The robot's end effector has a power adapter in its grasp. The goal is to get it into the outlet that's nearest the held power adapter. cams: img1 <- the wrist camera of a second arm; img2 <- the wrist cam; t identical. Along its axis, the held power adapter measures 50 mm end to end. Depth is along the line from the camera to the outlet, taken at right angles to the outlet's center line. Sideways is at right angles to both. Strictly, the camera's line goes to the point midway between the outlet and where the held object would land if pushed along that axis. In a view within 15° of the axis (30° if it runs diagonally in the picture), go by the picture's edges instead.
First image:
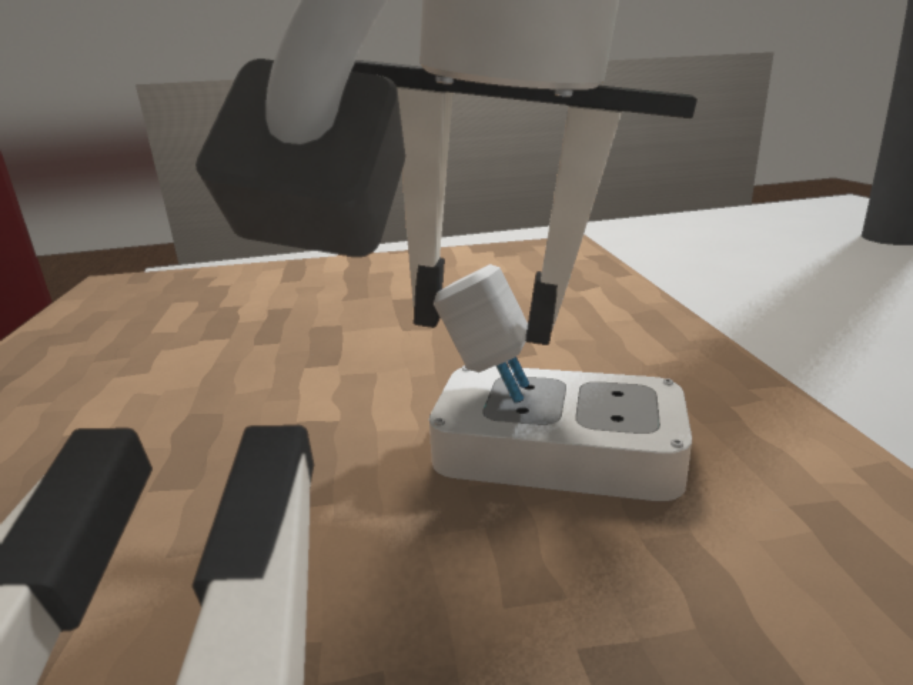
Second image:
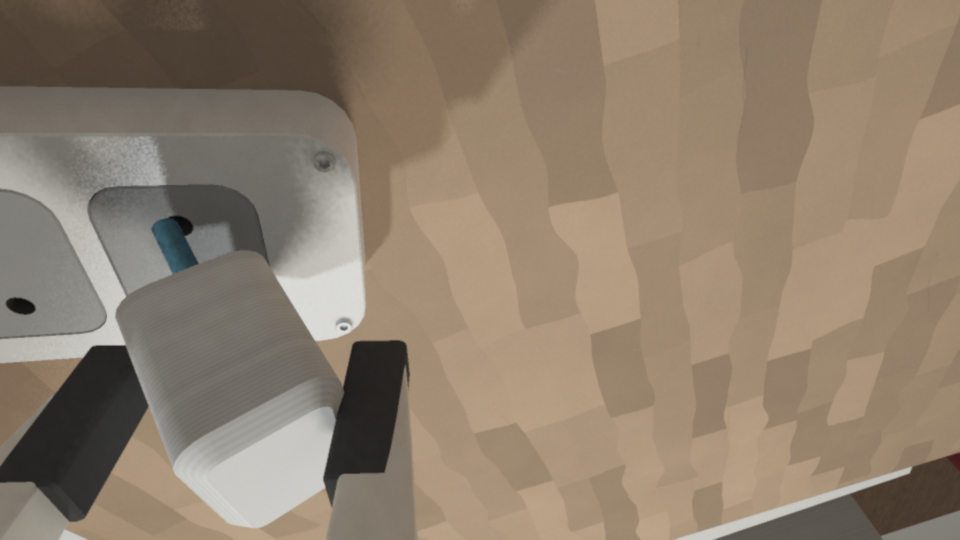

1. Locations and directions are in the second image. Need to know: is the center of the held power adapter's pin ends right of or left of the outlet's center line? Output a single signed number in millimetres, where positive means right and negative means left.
-1.9

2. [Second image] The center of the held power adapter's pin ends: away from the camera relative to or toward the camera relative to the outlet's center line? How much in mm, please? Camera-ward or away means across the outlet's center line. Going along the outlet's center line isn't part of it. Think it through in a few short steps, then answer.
The second image: tip at (182, 259), outlet at (192, 263)
The first image: tip at (522, 393), outlet at (525, 398)
Let g be the gap along the axis, d the offset away from the second image's camera, and s the offset to the right in the second image
s ≈ -1.9 mm
In the second image it looks -0.1 mm out along the axis: 0.67 g + 0.74 d + 0.01 s = -0.1
In the first image it looks -1.3 mm across the axis (right is positive): 0.59 d - 0.81 s = -1.3
Solving: g = 5.2 mm, d = -4.8 mm
Answer: toward, 4.8 mm

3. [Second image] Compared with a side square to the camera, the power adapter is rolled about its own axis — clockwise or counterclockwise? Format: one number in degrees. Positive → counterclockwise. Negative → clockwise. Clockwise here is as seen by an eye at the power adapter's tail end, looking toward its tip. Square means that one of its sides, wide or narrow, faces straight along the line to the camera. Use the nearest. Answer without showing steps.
1

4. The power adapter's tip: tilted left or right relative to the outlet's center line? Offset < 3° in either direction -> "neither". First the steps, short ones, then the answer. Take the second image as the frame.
Tip at (182, 259)
30 mm back along its center line: (240, 374)
If it were straight, that would be at (133, 382)
The difference has a component of 98.6 px right
At about 6.84 px/mm, that's 98.6 / 6.84 = 14.4 mm
Its tail end leans asin(14.4 / 30) = 29° that way, so its tip points left
Answer: left

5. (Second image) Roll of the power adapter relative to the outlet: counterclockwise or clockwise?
counterclockwise

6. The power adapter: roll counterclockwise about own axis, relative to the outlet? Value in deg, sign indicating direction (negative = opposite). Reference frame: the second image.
4
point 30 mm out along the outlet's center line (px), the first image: (525, 329)
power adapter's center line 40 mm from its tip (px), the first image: (476, 301)
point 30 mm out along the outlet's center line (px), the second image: (149, 377)
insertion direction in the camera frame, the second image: [-0.17, -0.64, 0.74]
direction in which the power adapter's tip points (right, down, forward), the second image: [-0.59, -0.66, 0.47]
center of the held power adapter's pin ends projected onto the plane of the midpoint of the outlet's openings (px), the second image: (188, 243)
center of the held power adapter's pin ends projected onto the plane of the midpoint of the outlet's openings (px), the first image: (522, 404)

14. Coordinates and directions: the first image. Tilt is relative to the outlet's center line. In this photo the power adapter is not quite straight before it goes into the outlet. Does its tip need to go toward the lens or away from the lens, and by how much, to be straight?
Away from the lens, 14°

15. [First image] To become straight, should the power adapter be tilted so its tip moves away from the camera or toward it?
It should be tilted so its tip moves away from the camera.
